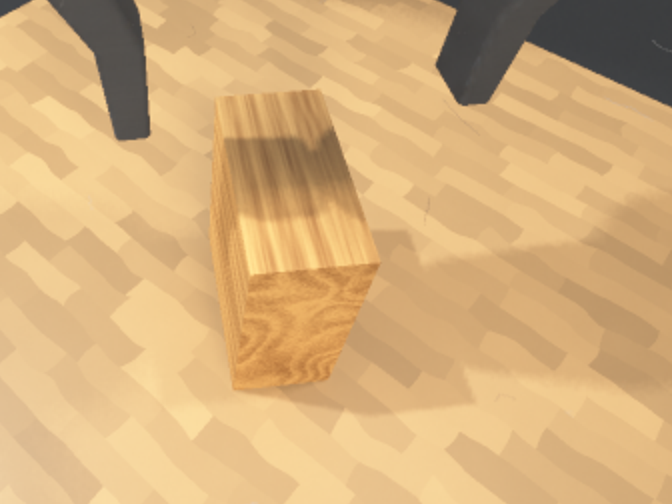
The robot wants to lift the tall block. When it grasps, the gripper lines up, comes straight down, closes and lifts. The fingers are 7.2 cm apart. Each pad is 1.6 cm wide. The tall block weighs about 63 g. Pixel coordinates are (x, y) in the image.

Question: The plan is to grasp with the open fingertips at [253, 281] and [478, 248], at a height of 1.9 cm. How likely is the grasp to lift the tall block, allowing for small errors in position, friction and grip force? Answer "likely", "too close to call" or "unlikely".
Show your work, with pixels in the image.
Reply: Way in: a finger hits the tall block at [273, 206].
Answer: unlikely
